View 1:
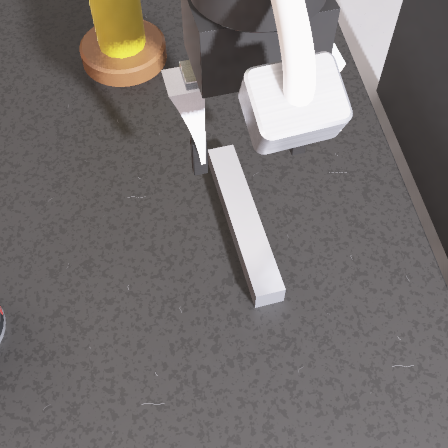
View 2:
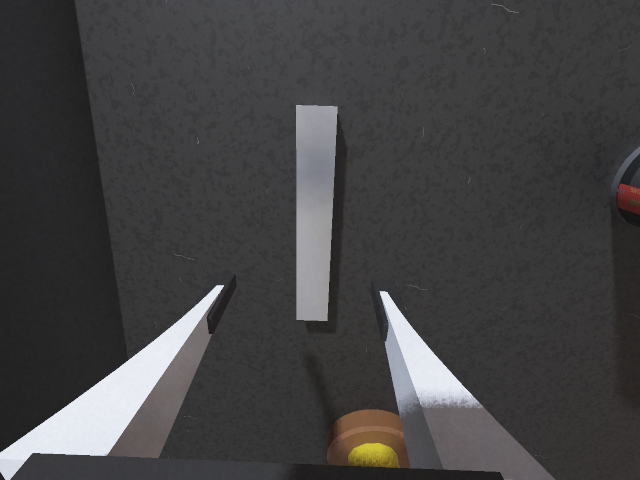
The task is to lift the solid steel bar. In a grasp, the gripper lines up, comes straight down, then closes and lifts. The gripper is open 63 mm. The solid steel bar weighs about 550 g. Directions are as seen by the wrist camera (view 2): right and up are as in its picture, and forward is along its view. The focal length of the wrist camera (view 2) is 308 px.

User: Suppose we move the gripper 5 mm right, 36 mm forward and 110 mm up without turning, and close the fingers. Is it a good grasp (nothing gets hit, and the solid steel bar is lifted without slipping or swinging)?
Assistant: No

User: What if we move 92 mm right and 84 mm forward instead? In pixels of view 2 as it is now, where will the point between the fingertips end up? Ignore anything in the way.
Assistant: [433, 267]

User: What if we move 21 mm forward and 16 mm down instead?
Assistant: [305, 307]

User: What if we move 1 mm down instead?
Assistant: [303, 284]

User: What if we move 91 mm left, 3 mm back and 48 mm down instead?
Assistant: [104, 389]

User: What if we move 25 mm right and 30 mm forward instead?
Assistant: [350, 275]

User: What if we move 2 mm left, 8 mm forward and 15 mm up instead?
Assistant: [300, 250]

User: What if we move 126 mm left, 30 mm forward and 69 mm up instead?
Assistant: [84, 152]
